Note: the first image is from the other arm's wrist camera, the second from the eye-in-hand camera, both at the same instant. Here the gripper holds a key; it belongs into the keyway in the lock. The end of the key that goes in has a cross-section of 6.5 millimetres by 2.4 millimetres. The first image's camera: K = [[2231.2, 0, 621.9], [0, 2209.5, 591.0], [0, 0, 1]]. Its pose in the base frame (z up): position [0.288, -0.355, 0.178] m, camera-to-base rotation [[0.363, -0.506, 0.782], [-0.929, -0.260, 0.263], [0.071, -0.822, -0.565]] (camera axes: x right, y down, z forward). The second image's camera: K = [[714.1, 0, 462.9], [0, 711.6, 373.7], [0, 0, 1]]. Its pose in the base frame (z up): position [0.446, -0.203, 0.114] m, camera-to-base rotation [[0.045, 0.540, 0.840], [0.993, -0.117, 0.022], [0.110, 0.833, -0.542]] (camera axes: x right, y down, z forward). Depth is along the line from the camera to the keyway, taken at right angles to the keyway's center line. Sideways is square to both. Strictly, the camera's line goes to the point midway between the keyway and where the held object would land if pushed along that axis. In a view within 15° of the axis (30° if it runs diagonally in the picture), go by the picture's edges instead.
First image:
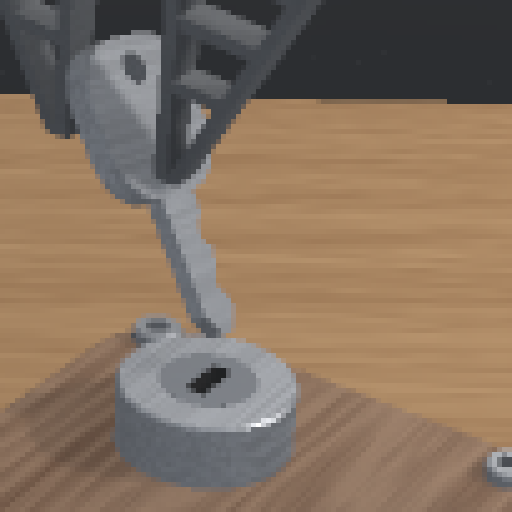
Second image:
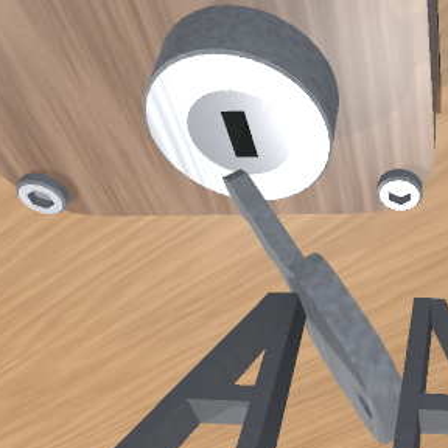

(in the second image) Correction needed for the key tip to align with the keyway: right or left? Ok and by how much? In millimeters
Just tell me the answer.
0 mm
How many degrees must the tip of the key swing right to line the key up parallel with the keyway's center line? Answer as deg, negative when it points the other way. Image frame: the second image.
+34
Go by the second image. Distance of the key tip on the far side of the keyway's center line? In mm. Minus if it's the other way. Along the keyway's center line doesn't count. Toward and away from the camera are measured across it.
+2
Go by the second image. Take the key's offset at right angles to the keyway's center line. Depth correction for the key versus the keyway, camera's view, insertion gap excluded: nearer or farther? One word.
nearer
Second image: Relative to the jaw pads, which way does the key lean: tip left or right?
left
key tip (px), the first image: [220, 335]
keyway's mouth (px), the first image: [208, 379]
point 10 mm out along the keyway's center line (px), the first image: [212, 312]
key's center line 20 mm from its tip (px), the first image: [164, 182]
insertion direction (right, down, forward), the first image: [-0.17, 0.79, 0.59]
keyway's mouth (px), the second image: [240, 134]
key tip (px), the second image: [233, 178]
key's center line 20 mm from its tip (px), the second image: [313, 298]
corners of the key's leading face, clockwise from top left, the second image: [222, 177], [240, 169], [244, 179], [226, 188]
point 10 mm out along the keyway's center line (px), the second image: [225, 190]
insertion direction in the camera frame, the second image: [-0.01, -0.84, 0.54]
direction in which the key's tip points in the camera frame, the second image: [-0.55, -0.76, 0.33]
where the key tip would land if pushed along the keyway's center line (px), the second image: [241, 146]
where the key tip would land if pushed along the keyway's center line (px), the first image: [218, 374]
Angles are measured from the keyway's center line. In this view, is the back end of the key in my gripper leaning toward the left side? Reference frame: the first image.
Yes
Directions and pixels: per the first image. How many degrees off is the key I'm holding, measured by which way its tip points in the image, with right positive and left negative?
24°
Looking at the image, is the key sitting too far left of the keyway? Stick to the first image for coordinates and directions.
No
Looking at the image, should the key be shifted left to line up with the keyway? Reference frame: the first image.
Yes
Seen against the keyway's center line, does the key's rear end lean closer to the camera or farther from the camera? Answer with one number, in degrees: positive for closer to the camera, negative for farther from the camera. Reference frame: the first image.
-26
